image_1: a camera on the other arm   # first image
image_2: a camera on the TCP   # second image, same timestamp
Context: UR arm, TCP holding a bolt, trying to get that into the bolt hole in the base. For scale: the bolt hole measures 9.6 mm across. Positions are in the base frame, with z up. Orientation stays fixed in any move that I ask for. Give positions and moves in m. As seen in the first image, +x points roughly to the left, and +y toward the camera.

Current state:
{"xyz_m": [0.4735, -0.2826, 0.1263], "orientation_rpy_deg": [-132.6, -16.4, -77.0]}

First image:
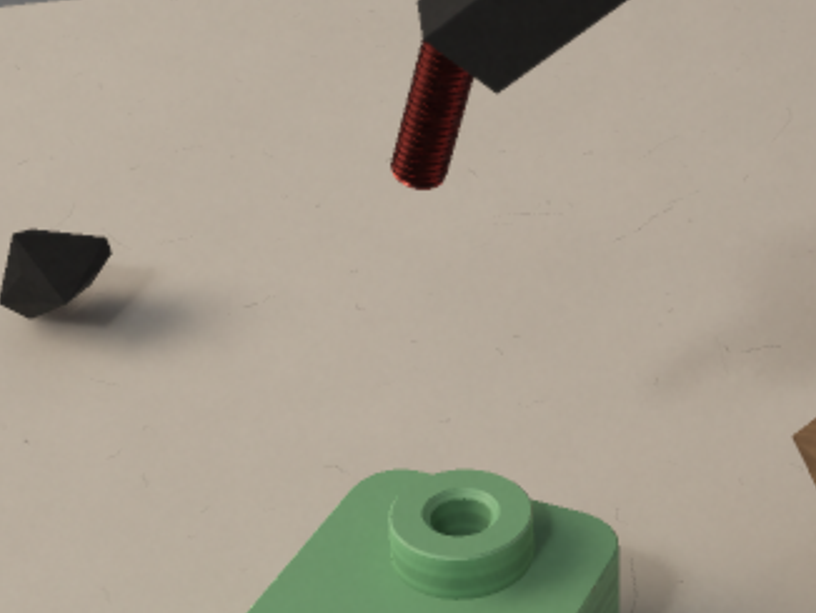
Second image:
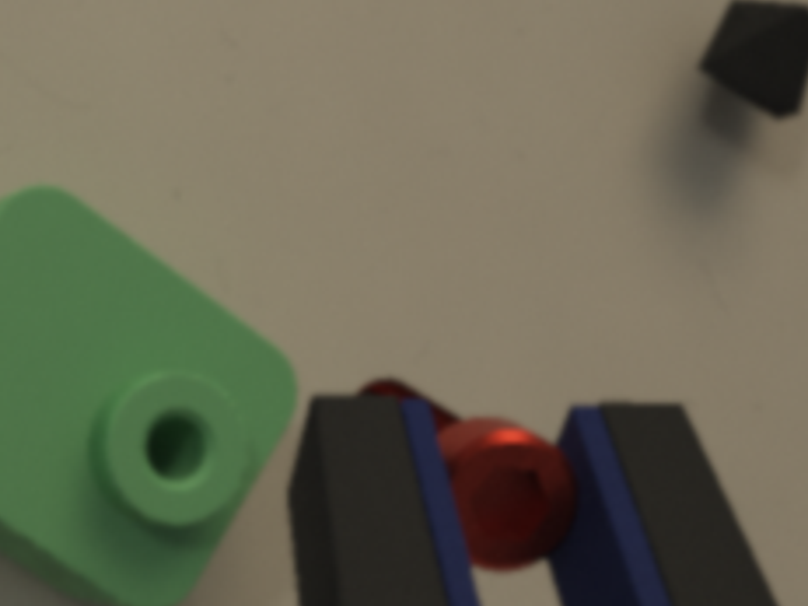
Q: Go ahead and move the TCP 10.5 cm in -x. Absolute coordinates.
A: [0.3685, -0.2826, 0.1263]
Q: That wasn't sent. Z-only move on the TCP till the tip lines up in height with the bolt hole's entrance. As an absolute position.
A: [0.4735, -0.2826, 0.0654]
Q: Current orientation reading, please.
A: [-132.6, -16.4, -77.0]
